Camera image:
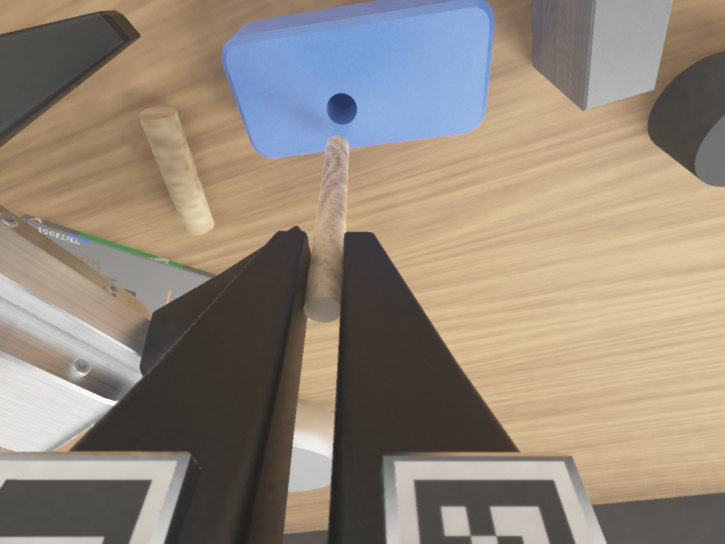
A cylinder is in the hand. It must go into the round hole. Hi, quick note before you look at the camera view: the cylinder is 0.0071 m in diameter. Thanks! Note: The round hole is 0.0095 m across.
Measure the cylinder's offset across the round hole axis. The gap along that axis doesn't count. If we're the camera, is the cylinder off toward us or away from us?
away from us
